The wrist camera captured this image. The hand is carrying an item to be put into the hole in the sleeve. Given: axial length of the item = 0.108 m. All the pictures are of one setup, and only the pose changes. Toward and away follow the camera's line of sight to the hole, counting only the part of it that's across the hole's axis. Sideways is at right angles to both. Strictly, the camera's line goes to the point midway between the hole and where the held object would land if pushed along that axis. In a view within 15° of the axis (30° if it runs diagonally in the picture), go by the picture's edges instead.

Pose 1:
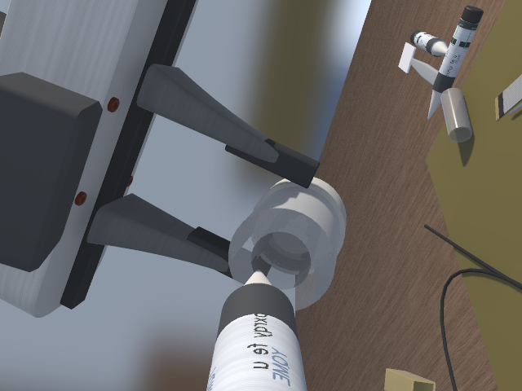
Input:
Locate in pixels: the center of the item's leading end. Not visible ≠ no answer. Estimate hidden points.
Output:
[258, 272]
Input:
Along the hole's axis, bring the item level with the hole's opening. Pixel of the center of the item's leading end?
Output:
[260, 269]

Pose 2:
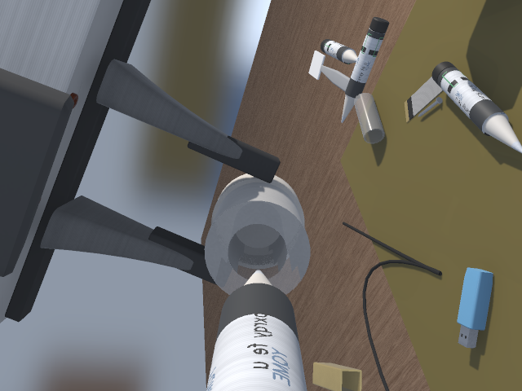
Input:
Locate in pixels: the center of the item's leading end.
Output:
[258, 272]
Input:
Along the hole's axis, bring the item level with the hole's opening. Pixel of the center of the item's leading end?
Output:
[258, 266]

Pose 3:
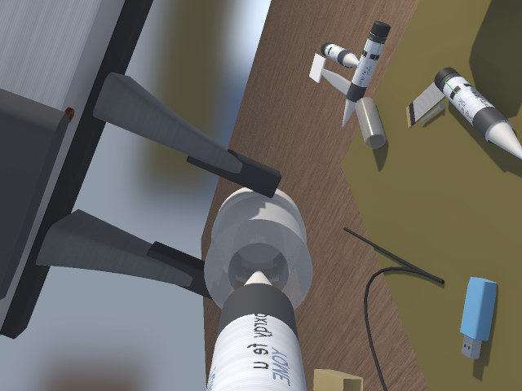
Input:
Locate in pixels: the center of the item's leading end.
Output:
[258, 272]
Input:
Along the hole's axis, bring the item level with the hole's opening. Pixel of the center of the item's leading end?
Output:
[258, 272]

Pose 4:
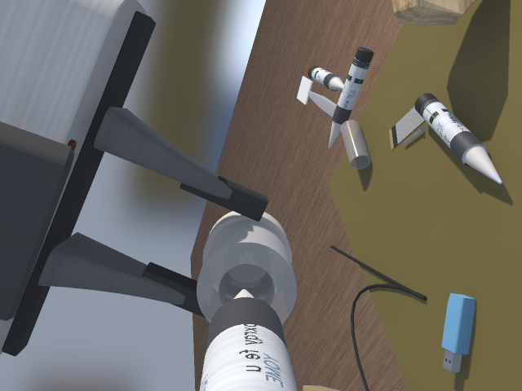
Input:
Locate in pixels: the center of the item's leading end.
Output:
[243, 291]
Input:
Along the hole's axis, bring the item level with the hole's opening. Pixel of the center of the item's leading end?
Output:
[244, 279]

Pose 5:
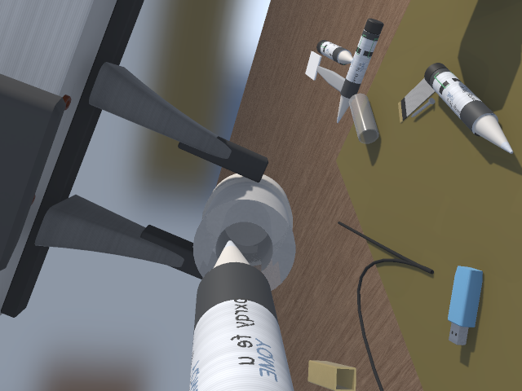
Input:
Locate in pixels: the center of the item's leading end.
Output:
[230, 243]
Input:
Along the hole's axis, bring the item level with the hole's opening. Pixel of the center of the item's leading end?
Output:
[232, 234]
